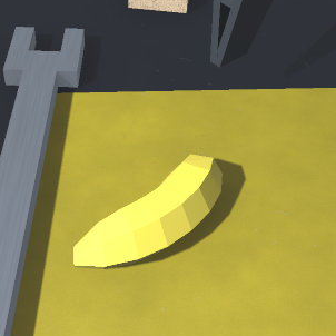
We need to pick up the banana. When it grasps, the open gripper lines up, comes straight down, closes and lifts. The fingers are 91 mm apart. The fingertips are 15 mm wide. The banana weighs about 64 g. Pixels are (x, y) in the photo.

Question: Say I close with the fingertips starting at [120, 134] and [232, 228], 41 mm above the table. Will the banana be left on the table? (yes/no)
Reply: yes
